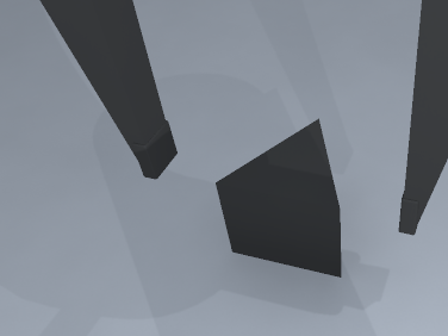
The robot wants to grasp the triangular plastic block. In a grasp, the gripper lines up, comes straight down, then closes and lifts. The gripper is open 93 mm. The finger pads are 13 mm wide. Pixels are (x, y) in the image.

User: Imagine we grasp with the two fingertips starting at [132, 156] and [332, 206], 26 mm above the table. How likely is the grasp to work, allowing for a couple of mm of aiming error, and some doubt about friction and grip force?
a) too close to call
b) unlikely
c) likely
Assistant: b
